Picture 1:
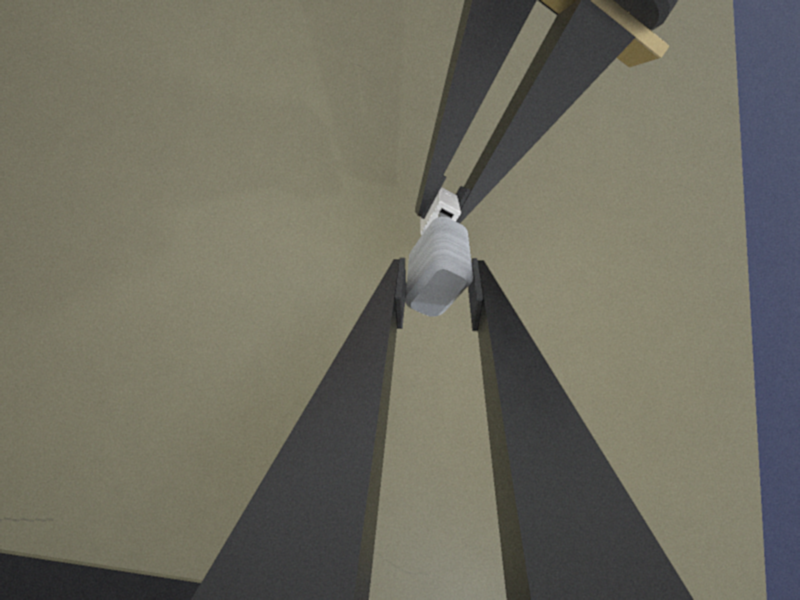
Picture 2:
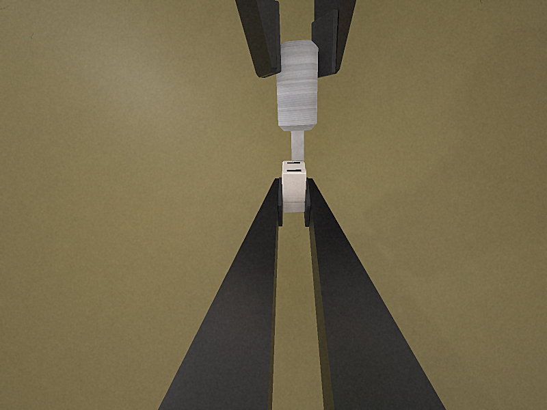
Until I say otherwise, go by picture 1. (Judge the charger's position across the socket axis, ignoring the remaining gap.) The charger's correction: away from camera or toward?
Away from the camera.

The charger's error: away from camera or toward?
Toward the camera.

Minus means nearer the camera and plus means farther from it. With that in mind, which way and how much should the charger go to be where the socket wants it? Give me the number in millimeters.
+1.2 mm

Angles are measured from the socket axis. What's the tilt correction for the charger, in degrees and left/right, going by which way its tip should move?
2.6° left

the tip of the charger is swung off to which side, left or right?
right

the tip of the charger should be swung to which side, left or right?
left

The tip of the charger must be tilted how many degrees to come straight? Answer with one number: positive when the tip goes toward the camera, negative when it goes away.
-6.3°

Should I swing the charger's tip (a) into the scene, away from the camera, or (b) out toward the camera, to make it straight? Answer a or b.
a

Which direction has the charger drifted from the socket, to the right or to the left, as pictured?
It has drifted to the left.

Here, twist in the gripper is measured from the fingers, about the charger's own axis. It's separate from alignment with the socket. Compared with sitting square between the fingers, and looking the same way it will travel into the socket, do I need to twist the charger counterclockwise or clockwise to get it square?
counterclockwise

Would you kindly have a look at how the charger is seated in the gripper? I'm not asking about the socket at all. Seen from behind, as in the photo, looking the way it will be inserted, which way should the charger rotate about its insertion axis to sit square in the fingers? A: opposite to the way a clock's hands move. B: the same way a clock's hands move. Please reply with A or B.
A

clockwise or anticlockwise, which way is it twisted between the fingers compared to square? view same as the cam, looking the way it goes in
clockwise
